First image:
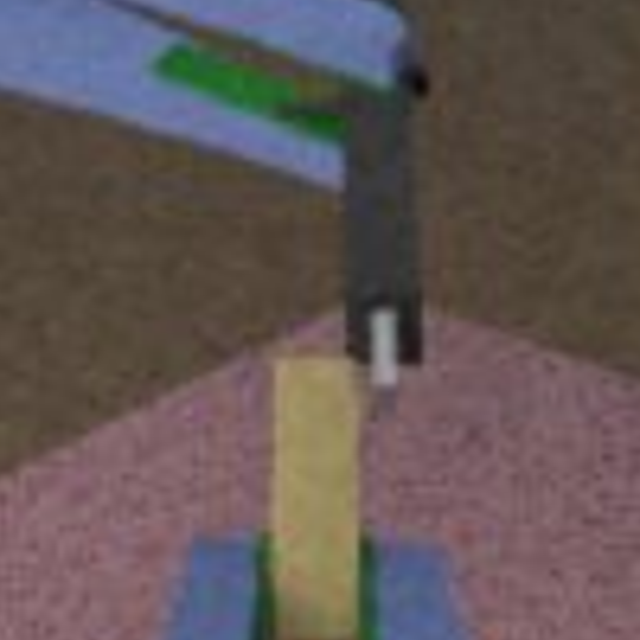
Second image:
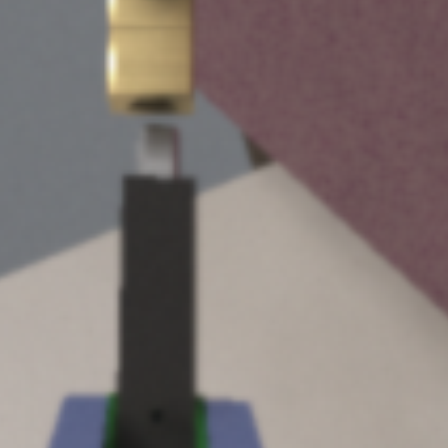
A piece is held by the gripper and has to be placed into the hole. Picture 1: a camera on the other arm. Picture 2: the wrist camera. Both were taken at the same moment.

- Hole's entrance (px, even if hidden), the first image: [316, 400]
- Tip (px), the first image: [385, 401]
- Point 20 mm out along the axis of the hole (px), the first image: [317, 211]
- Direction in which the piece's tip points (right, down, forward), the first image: [-0.05, 0.58, -0.82]
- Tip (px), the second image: [159, 127]
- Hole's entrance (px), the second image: [151, 104]
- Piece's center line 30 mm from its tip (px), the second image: [156, 390]
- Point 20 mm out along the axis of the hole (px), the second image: [148, 277]
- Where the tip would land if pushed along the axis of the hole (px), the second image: [159, 121]
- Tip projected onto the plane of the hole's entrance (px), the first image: [385, 408]
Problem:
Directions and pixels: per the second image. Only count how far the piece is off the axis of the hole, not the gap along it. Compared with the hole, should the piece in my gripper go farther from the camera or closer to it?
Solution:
It should go closer to the camera.
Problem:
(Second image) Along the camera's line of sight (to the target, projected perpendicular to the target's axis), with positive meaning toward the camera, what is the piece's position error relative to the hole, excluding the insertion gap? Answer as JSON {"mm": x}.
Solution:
{"mm": -5.4}
